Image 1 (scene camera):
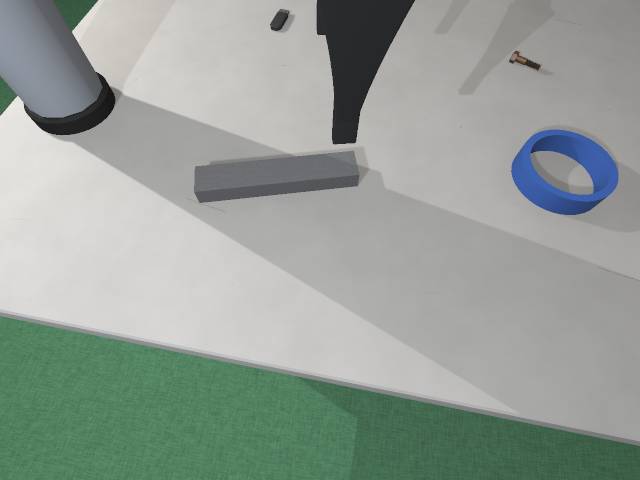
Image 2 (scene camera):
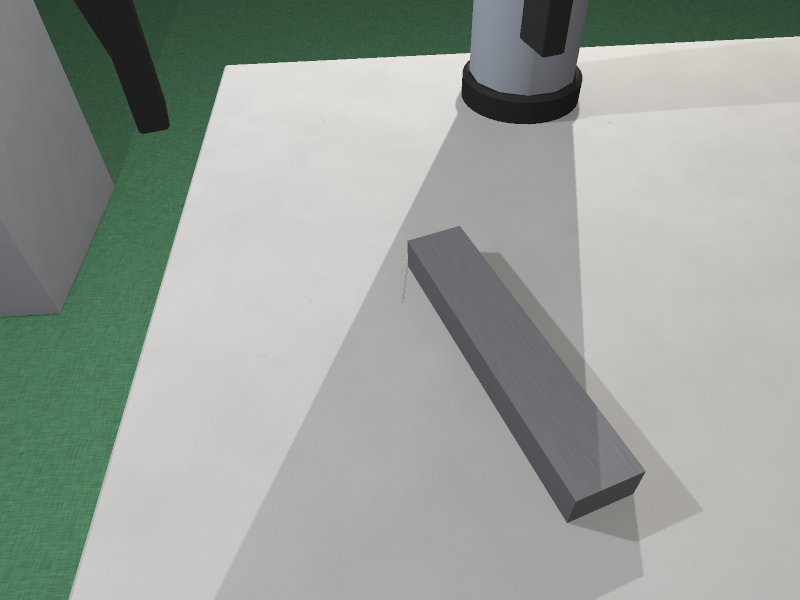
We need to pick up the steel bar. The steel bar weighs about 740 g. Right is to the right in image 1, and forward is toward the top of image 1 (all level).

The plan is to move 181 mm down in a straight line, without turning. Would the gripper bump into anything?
Yes
